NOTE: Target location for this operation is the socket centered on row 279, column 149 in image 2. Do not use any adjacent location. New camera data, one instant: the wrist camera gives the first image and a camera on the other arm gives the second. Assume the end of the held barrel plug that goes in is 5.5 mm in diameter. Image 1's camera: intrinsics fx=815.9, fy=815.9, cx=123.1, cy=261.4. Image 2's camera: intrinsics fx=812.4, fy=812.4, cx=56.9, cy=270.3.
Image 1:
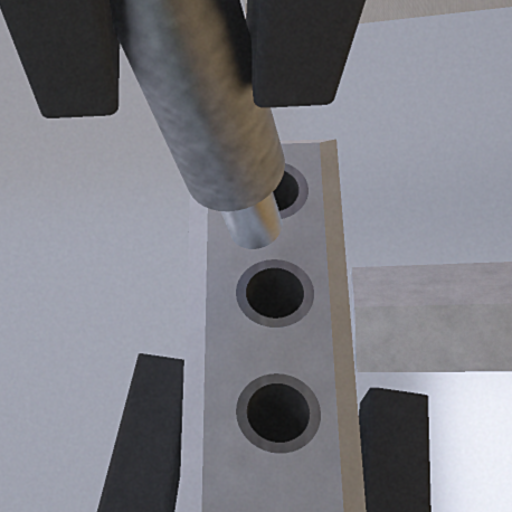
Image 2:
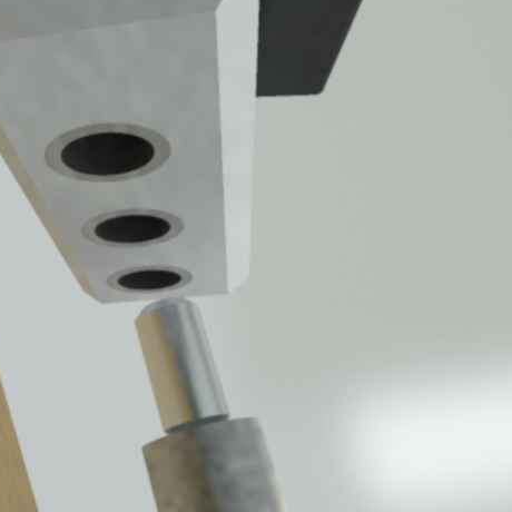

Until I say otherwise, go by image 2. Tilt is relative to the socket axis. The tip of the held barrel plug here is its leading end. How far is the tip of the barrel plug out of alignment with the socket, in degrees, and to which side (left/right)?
12 degrees, left
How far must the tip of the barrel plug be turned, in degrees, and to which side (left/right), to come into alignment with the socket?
12 degrees, right
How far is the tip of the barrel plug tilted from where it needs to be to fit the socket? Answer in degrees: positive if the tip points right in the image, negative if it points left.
-12°
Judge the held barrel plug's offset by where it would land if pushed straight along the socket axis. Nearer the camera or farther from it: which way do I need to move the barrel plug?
Farther from it.
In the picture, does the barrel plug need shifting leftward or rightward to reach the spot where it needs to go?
It needs shifting leftward.
